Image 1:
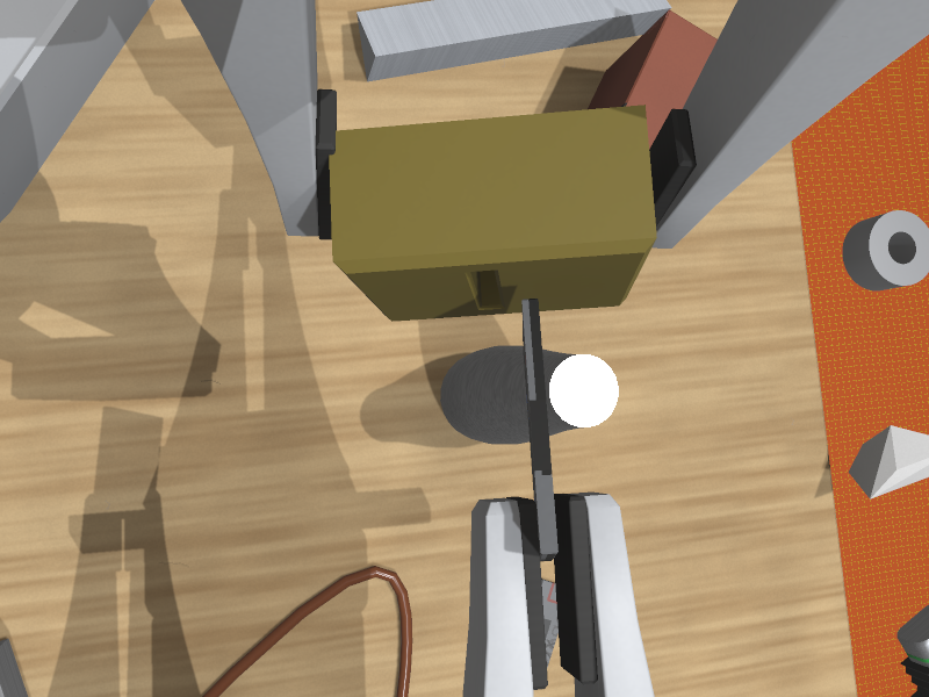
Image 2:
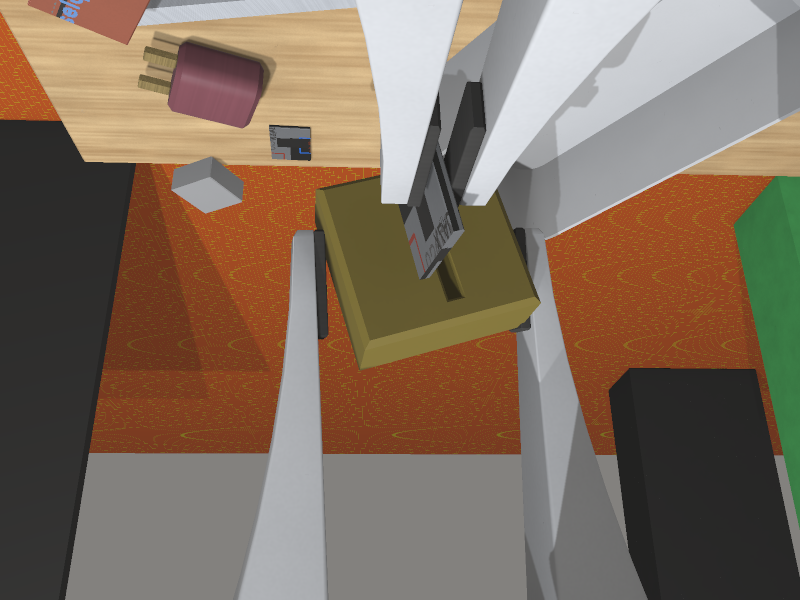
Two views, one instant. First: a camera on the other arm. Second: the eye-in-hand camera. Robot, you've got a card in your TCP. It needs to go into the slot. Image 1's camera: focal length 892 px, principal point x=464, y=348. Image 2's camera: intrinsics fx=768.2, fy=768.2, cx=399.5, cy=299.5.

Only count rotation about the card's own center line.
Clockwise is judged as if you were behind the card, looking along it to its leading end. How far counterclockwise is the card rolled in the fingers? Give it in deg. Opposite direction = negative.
14
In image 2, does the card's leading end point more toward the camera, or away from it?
Away
